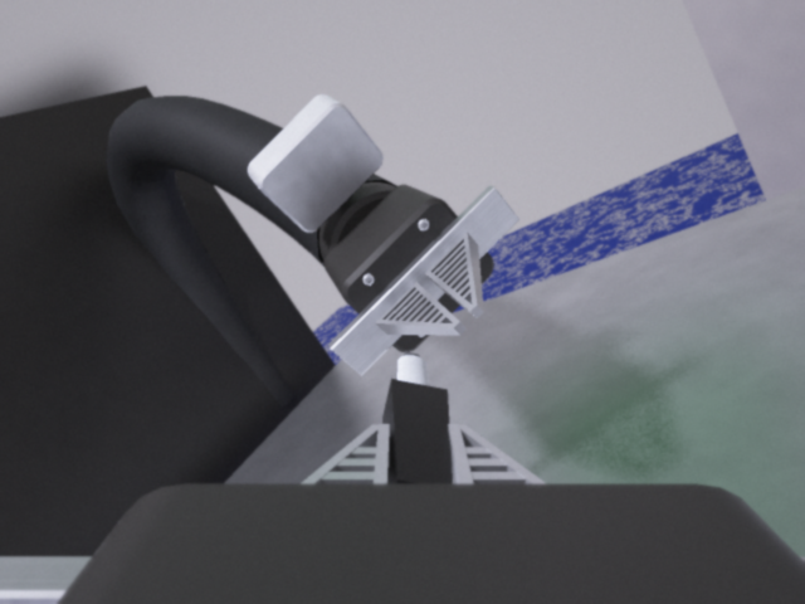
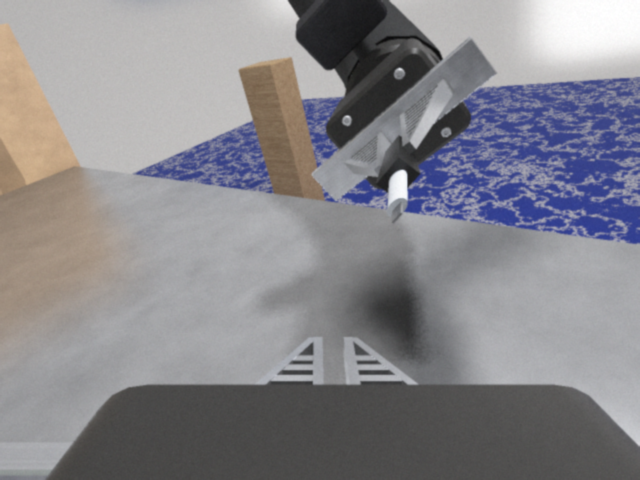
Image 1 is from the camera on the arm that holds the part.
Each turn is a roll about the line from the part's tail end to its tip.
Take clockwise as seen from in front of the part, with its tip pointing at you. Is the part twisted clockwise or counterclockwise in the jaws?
Counterclockwise
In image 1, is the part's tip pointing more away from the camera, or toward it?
Away
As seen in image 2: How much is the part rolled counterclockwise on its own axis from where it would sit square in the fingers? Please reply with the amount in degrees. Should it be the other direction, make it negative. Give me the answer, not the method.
12
